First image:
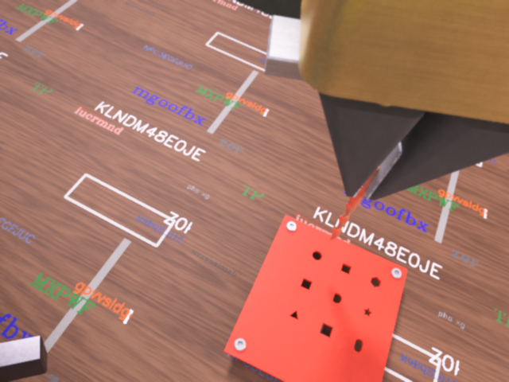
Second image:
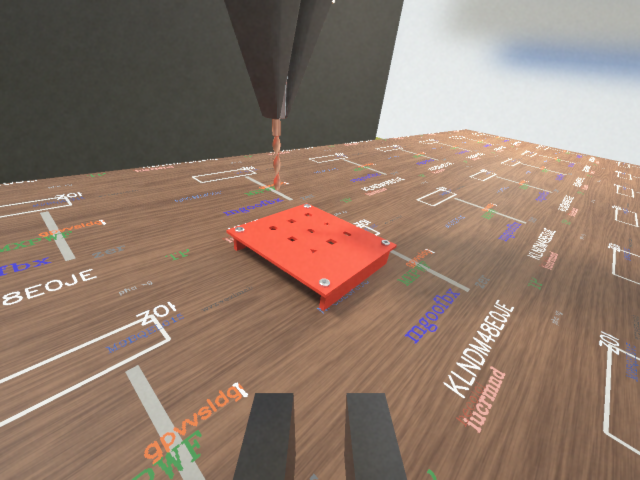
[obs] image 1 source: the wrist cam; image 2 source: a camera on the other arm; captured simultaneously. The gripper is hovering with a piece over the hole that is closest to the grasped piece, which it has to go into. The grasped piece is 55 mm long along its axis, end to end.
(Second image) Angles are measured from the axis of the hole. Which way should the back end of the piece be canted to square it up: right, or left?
It should be canted right.
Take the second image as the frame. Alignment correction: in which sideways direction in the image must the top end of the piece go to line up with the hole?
Right
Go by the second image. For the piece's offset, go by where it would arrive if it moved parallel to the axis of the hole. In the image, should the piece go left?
Yes
